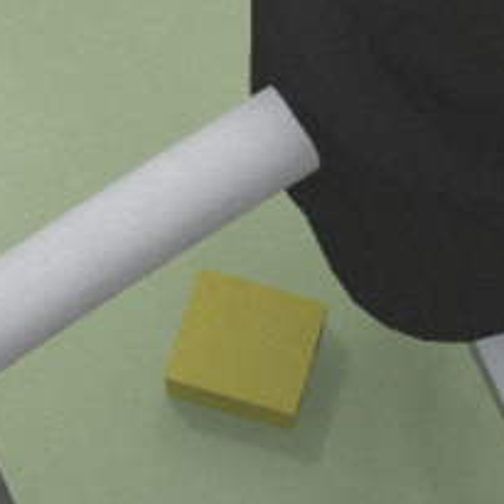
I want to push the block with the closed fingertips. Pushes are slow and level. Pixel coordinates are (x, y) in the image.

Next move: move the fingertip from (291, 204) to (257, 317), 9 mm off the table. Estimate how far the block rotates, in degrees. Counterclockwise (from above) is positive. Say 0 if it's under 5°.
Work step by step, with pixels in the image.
In the image, it goes mostly down.
The center of mass is at (246, 350).
The push's line passes through the center of mass.
Pushing down, through the center of mass, slides it with almost no turn.
Answer: 0
